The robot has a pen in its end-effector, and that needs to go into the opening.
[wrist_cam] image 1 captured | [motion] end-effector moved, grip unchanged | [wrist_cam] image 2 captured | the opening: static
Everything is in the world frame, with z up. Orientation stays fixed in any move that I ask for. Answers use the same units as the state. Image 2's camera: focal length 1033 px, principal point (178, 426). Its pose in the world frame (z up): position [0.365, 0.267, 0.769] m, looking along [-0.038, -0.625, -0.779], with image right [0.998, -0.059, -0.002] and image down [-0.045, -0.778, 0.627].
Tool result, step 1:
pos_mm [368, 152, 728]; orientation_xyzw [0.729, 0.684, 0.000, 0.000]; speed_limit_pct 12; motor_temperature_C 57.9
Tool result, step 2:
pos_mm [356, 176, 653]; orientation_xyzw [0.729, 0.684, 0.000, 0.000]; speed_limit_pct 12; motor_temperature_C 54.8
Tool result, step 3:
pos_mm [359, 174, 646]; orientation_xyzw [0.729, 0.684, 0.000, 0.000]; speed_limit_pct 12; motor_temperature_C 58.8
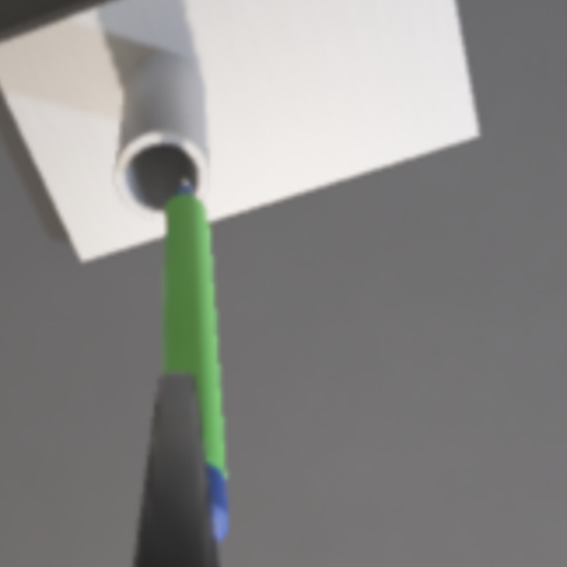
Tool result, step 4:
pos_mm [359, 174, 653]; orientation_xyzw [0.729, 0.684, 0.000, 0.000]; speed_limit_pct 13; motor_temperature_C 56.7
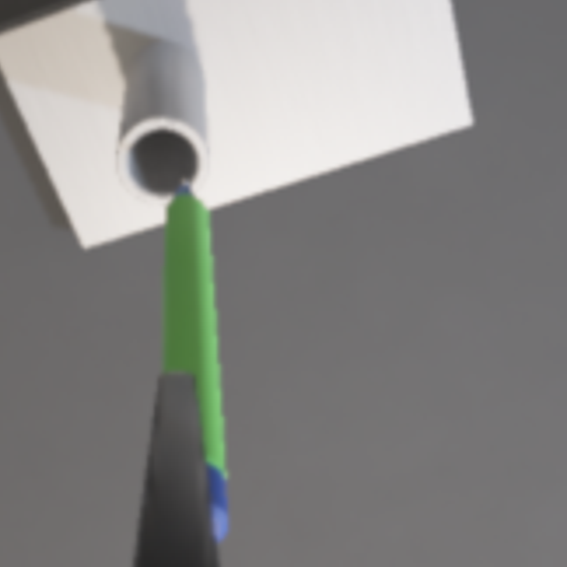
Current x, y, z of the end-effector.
[359, 174, 653]
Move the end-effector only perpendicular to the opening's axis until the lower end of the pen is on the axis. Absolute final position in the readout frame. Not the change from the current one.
[354, 174, 653]
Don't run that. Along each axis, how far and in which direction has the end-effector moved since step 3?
[0, 0, 7]
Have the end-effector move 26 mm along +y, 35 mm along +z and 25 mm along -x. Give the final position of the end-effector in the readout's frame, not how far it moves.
[334, 200, 688]
